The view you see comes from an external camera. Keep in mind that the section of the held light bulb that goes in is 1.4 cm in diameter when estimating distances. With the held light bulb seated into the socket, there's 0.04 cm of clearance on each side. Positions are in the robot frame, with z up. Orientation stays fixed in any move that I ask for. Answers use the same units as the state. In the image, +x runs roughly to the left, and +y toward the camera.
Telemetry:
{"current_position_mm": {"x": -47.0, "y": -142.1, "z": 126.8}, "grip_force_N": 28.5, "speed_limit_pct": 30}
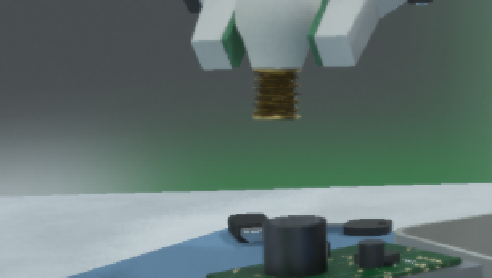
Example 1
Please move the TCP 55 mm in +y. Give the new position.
{"x": -47.0, "y": -87.1, "z": 126.8}
